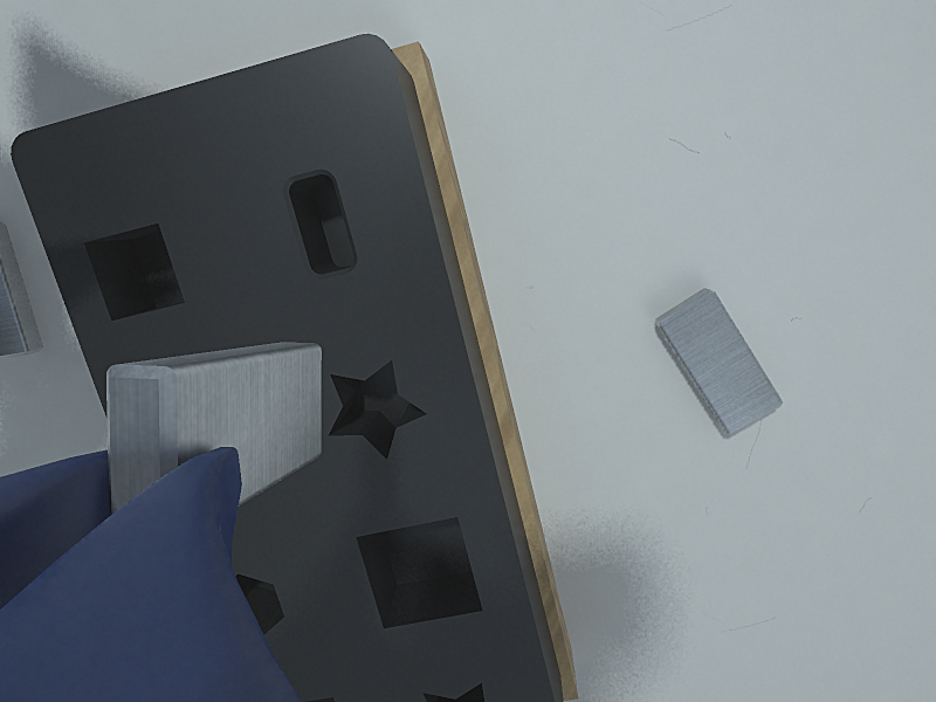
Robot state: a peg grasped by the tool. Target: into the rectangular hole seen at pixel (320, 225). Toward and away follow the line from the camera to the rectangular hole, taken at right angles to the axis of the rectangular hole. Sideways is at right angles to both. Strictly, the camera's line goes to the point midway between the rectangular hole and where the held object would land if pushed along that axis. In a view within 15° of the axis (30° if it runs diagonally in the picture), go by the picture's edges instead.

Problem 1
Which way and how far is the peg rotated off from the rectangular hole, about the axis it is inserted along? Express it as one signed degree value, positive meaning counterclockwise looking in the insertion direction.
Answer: -14.1°

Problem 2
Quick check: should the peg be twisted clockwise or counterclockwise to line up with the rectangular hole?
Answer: counterclockwise

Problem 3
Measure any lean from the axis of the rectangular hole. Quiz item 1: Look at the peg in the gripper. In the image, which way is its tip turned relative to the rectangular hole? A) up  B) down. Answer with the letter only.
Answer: B

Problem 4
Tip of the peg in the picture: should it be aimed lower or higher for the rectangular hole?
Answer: higher

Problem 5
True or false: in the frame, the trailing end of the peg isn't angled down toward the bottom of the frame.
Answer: True

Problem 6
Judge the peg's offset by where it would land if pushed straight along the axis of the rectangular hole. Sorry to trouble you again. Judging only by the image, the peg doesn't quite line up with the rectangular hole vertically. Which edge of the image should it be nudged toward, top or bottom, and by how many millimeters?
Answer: Top, 27 mm

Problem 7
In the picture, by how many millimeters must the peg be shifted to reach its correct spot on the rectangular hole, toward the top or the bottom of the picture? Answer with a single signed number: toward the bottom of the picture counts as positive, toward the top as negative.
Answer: -27 mm

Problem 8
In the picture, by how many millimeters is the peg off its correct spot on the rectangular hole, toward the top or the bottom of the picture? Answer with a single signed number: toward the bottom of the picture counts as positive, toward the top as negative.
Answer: +27 mm
